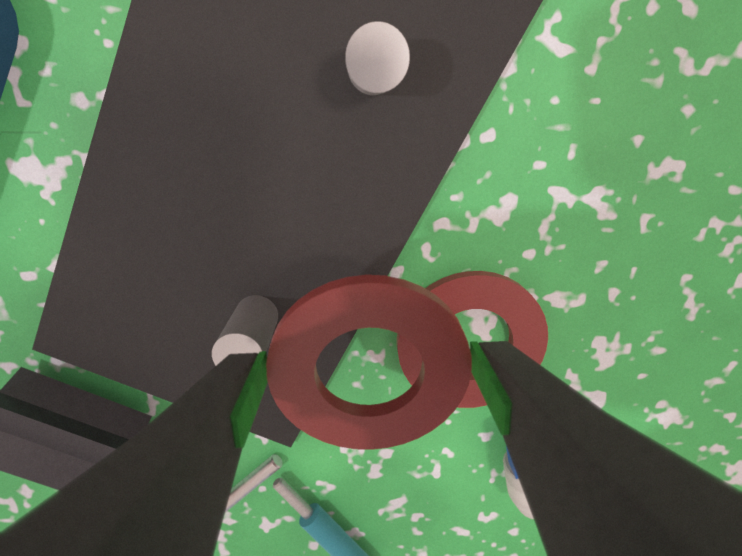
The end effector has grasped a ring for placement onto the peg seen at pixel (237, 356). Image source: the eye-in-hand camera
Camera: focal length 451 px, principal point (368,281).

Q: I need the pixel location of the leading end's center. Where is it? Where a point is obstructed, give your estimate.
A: (369,363)

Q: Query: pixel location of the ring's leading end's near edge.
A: (394,276)

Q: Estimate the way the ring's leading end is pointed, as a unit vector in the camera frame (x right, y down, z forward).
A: [-0.03, -0.44, 0.90]

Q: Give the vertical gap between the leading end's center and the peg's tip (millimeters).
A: 6.4

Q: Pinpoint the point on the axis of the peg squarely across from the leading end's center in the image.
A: (230,371)

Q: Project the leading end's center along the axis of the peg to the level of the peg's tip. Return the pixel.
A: (368,348)

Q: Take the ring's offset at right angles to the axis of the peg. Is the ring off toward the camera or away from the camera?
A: toward the camera

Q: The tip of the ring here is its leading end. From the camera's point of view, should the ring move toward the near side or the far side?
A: Toward the far side.

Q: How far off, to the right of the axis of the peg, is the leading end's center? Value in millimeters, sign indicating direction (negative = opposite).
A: 29.6

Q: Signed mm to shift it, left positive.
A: 29.6 mm

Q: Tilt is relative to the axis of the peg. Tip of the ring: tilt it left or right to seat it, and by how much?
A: Right by 2°

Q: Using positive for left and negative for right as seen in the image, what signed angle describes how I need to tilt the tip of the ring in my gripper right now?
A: -2°

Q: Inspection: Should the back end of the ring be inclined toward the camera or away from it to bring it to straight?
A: The back end should be inclined 4° toward the camera.
